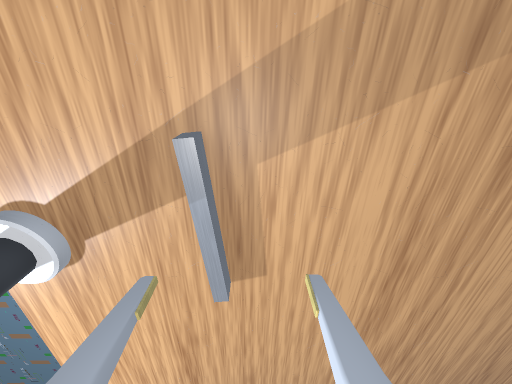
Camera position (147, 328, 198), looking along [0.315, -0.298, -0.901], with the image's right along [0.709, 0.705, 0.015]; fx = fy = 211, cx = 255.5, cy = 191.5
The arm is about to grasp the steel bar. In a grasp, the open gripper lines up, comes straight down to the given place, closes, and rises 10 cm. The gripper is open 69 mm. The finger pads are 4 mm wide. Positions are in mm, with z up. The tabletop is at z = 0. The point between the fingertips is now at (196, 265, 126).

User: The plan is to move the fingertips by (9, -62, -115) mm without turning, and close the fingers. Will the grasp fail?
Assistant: No.
